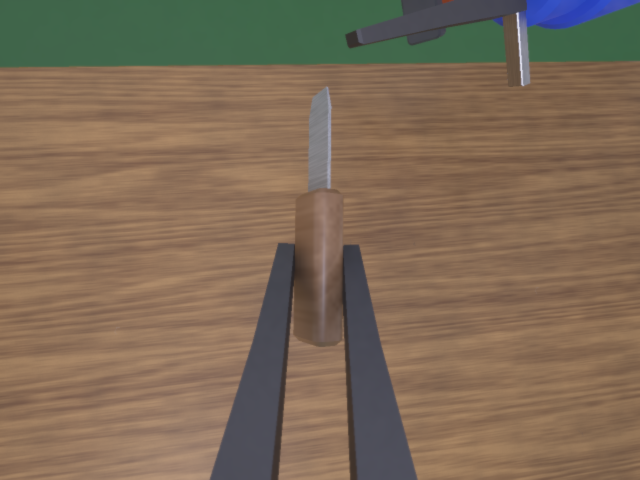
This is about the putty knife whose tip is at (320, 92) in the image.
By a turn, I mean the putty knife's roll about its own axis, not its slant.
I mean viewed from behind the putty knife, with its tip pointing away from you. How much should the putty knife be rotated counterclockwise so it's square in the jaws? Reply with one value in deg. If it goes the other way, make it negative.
30
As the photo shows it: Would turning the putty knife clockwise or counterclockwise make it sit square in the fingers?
counterclockwise
